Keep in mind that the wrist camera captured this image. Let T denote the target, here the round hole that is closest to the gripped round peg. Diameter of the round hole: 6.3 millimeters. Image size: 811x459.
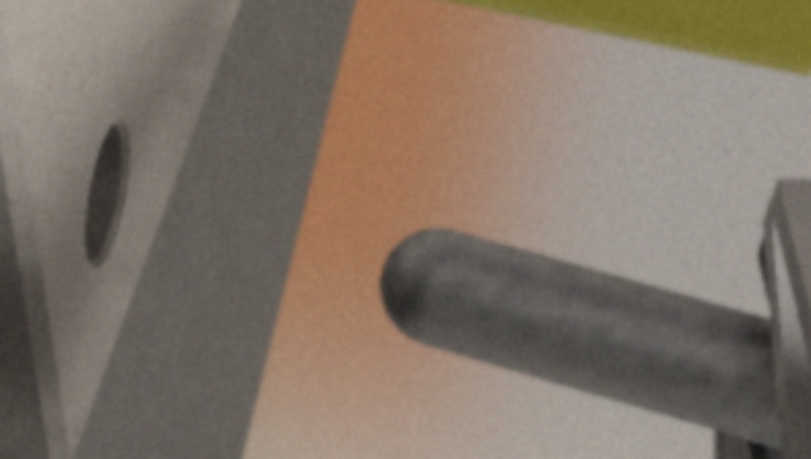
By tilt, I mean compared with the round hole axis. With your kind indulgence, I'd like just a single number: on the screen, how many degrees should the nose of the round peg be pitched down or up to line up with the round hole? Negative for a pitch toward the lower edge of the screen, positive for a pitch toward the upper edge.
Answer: -5°

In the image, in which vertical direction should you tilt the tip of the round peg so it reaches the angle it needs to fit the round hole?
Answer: Down

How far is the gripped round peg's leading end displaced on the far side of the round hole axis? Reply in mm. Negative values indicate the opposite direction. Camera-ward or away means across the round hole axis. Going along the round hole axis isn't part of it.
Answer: -3

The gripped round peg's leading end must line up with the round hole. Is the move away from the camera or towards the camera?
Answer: away

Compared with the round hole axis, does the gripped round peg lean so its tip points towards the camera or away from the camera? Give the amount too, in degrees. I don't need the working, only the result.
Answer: 3° towards

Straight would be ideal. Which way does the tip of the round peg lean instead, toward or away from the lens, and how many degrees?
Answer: Toward the lens, 3°
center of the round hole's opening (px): (108, 193)
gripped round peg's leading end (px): (382, 271)
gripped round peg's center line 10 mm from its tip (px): (614, 337)
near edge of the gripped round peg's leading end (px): (380, 271)
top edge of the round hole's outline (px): (120, 126)
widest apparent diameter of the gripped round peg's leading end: 54 px
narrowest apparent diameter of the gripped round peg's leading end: 5 px
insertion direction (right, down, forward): [-0.95, -0.13, 0.29]
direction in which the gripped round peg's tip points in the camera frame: [-0.94, -0.23, 0.24]
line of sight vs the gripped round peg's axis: 85°
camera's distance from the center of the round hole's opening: 11.9 cm
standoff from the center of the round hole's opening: 13 mm
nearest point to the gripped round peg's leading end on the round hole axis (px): (396, 246)
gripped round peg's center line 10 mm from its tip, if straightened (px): (618, 315)
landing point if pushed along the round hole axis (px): (86, 216)
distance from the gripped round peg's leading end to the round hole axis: 3 mm
